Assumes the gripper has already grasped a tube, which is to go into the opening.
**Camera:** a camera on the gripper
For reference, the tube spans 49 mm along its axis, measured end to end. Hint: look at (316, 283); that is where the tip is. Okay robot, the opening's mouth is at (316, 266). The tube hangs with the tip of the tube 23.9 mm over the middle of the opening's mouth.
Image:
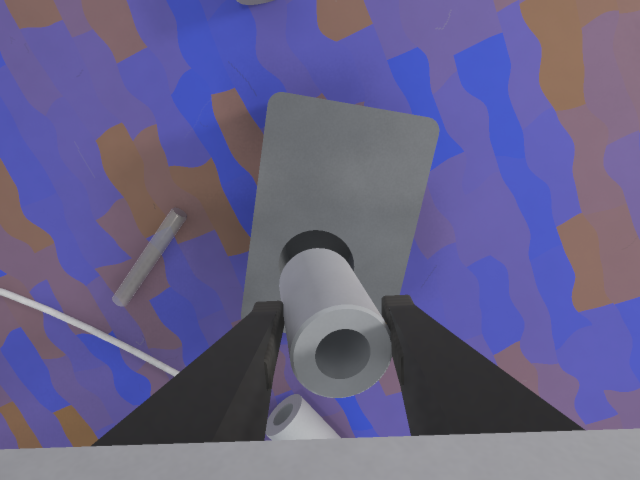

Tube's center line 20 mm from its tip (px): (325, 307)
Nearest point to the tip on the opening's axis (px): (313, 289)

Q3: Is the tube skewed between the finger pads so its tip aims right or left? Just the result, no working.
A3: Left

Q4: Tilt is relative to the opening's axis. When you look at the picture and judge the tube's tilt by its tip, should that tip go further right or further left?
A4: The tip should go further right.

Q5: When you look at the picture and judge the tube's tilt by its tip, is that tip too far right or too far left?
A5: The tip is too far left.

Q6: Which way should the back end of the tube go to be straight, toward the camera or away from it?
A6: Away from the camera, by 2°.

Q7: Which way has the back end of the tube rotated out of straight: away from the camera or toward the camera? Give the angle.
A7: Toward the camera, 2°

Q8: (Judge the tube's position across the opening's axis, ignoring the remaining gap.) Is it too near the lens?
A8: Yes

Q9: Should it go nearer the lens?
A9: No
